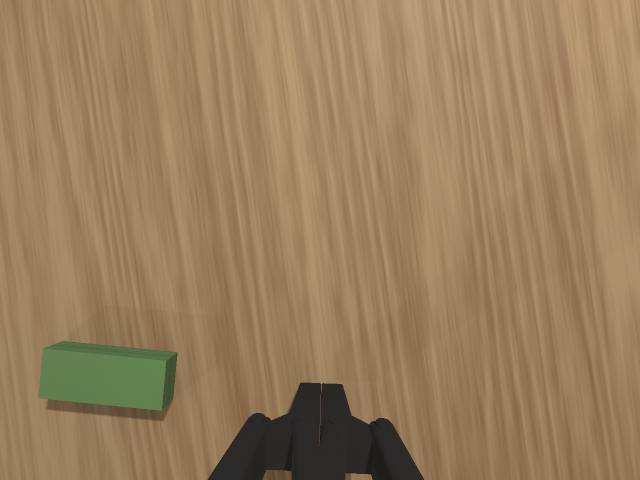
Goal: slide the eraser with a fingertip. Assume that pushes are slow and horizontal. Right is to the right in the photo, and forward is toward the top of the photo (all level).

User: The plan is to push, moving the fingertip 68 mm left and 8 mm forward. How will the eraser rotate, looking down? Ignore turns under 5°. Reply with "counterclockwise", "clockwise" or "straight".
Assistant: straight

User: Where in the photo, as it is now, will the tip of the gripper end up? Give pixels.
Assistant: [161, 377]
